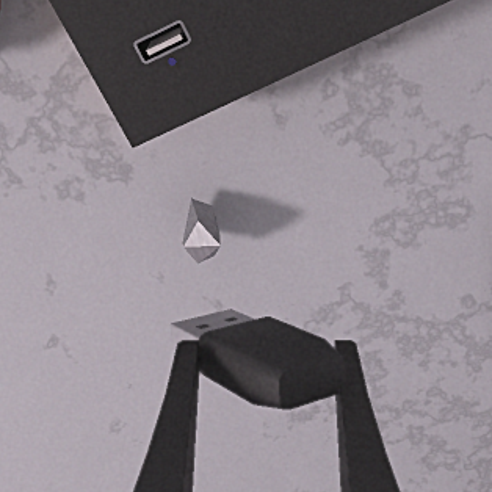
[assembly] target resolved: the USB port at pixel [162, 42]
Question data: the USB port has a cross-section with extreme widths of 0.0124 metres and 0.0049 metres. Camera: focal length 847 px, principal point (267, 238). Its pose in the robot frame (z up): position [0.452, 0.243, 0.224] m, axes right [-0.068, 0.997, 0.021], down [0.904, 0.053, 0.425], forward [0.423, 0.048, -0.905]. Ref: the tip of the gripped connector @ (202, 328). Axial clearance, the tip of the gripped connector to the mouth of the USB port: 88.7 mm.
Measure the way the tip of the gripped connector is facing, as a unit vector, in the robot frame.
[0.26, -0.49, -0.83]
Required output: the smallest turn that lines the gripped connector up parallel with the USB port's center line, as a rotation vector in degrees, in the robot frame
[30, 16, 0]
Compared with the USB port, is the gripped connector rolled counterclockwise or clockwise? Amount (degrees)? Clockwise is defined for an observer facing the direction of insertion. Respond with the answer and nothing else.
clockwise, 25°
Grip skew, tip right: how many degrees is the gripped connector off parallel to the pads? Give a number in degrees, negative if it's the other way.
-32
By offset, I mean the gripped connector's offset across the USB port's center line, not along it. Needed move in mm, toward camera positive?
26 mm
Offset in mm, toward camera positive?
-26 mm
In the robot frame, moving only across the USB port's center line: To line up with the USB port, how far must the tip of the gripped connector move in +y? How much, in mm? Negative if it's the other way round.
-15
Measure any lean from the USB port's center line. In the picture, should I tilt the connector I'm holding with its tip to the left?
No
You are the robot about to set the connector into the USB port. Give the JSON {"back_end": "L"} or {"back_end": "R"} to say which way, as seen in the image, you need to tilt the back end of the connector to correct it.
{"back_end": "L"}
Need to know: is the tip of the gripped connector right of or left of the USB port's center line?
right
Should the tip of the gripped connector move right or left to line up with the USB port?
left
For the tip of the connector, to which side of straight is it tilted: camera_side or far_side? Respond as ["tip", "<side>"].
["tip", "far_side"]
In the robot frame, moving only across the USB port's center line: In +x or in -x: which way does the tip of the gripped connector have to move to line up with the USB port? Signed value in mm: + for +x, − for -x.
-29
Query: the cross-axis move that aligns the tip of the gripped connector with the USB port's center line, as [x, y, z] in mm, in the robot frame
[-28.8, -15.3, 0.0]
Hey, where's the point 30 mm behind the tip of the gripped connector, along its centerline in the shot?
(300, 376)
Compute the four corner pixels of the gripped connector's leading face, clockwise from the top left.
(169, 323), (231, 308), (233, 332), (171, 348)
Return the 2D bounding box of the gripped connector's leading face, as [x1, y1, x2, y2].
[169, 308, 233, 348]
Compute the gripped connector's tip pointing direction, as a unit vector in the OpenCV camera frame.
[-0.53, -0.14, 0.84]
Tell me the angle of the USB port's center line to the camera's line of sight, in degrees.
13°
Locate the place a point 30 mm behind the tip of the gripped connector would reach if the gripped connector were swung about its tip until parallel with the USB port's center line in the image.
(191, 440)
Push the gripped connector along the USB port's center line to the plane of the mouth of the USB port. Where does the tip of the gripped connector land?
(218, 154)
